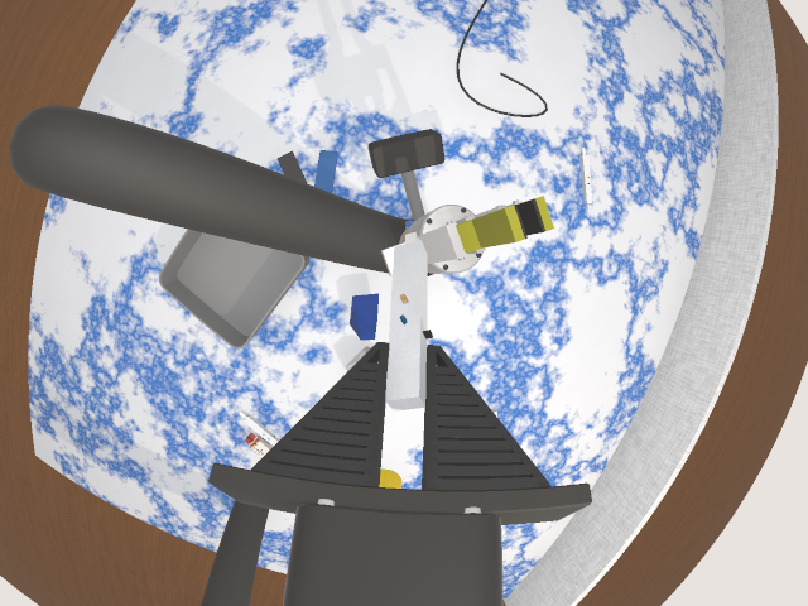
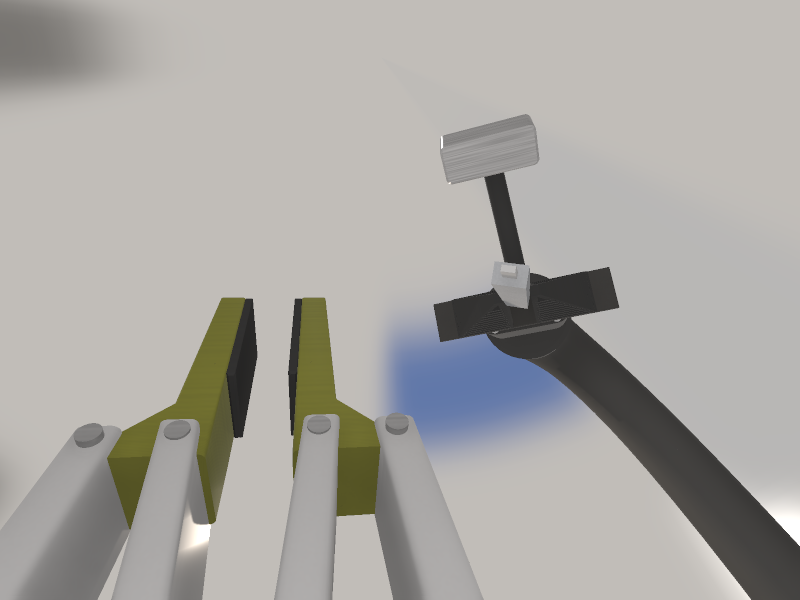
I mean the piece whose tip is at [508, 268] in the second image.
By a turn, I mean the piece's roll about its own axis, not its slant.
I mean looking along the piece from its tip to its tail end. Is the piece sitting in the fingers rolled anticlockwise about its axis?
No
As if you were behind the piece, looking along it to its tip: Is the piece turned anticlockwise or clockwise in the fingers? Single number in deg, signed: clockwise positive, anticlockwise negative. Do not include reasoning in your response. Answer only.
-20
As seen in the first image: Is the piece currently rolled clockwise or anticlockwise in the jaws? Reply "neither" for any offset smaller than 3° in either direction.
Anticlockwise
